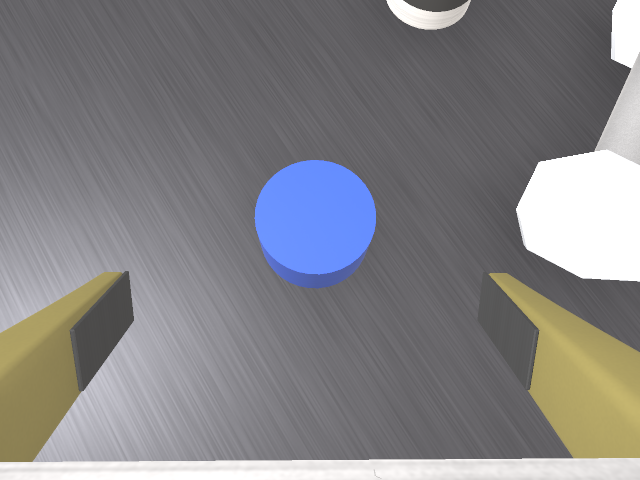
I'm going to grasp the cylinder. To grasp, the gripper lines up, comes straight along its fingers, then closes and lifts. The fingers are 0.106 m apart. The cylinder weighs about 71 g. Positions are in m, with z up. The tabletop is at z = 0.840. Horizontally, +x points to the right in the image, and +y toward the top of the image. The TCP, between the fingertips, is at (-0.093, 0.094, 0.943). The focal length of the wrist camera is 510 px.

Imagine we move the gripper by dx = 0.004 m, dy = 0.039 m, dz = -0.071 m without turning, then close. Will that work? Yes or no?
No

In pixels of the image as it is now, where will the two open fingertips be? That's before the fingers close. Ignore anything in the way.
(200, 242) and (430, 243)

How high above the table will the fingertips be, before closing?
0.031 m

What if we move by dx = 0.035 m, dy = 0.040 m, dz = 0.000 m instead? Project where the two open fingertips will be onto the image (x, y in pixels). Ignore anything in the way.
(252, 175) and (572, 177)

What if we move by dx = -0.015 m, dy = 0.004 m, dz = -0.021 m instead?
(108, 294) and (415, 295)

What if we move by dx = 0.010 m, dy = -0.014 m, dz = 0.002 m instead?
(157, 342) and (519, 342)

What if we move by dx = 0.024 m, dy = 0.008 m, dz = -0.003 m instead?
(214, 272) and (549, 273)
